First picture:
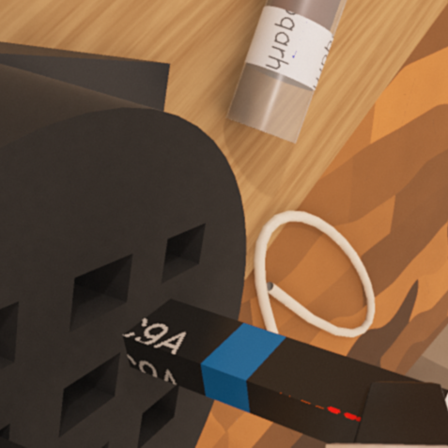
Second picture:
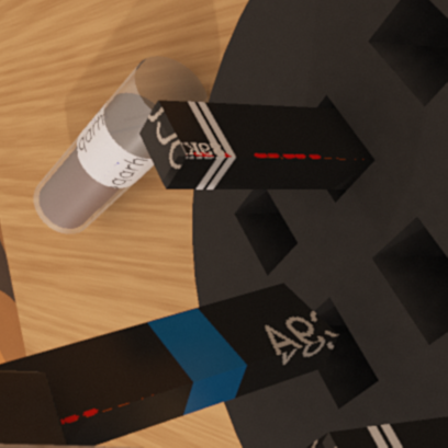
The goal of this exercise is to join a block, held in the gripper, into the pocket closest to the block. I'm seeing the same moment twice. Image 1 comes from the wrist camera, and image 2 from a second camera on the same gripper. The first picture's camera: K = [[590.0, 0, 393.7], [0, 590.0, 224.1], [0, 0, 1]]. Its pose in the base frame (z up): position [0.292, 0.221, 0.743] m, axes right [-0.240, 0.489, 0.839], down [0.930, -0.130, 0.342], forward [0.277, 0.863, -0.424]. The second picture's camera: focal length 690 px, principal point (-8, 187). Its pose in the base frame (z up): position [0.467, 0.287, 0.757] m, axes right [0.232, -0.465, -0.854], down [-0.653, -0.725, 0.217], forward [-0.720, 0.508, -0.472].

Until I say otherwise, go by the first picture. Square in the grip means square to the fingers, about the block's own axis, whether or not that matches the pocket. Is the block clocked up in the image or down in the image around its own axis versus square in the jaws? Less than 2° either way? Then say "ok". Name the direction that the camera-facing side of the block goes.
Up
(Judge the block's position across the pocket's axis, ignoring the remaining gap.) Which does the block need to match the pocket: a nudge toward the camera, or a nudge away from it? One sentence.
It needs a nudge toward the camera.
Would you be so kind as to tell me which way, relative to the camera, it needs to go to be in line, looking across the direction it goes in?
Toward the camera
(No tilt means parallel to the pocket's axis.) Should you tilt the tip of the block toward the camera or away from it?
toward
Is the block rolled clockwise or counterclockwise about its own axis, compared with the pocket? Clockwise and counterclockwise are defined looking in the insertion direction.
Counterclockwise
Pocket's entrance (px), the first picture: (102, 291)
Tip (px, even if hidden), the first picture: (147, 330)
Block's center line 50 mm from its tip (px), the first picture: (340, 399)
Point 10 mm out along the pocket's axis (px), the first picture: (141, 304)
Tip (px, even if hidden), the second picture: (307, 323)
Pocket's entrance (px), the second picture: (334, 352)
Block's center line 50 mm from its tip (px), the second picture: (80, 394)
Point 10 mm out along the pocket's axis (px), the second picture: (294, 356)
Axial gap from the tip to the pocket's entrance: 10.4 mm
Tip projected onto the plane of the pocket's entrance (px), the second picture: (349, 320)
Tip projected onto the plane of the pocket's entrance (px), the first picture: (108, 316)
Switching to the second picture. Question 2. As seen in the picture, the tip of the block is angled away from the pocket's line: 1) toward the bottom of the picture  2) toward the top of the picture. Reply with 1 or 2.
2
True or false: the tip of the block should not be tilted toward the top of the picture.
True
